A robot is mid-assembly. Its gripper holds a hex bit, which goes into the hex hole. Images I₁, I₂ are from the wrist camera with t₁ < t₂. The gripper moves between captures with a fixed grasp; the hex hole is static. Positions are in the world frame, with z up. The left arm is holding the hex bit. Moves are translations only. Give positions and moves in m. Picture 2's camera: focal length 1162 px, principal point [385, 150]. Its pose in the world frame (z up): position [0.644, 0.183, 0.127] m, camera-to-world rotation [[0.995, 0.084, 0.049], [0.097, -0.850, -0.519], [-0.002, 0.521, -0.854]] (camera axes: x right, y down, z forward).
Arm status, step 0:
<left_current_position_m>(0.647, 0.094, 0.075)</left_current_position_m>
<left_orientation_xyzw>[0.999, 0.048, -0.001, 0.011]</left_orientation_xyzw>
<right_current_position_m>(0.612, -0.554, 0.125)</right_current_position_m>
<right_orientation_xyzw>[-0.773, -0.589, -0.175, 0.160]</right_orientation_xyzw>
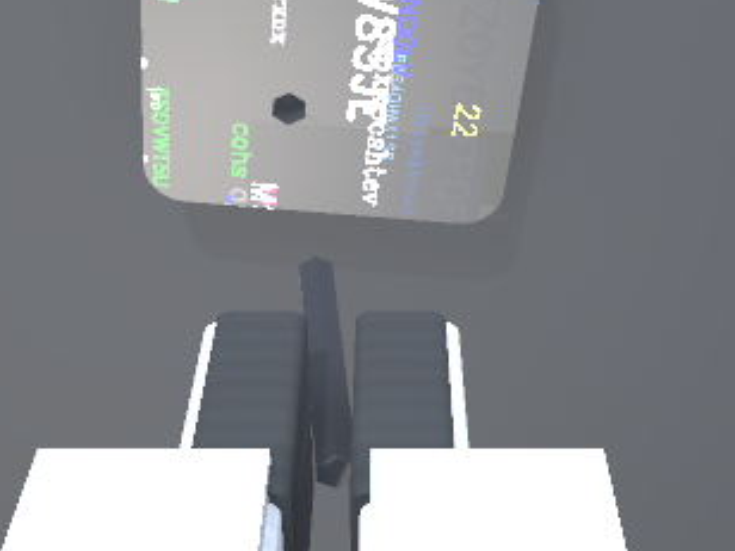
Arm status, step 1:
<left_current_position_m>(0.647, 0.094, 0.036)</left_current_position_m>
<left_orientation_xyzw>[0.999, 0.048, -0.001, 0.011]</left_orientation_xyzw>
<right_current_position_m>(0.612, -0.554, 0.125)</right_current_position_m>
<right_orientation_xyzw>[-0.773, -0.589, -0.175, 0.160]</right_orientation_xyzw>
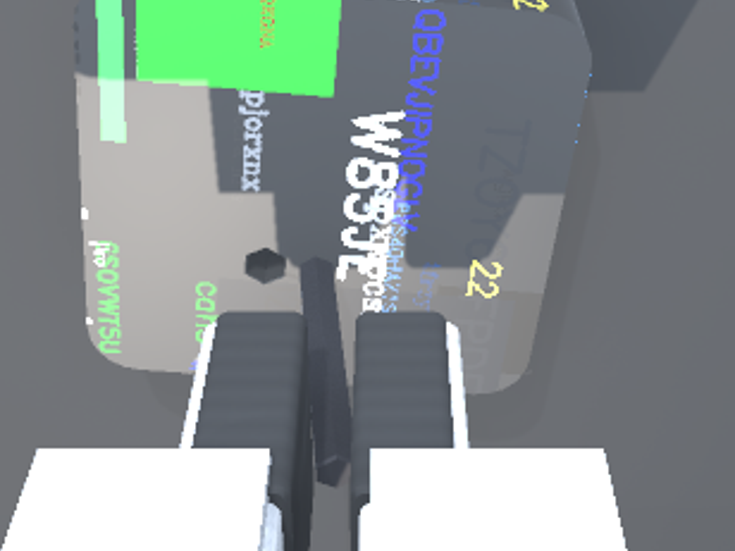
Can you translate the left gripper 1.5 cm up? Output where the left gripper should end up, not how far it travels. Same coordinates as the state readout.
(0.647, 0.094, 0.051)
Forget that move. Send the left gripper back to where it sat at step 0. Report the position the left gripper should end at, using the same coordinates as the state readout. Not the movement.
(0.647, 0.094, 0.075)
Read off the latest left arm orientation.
[0.999, 0.048, -0.001, 0.011]
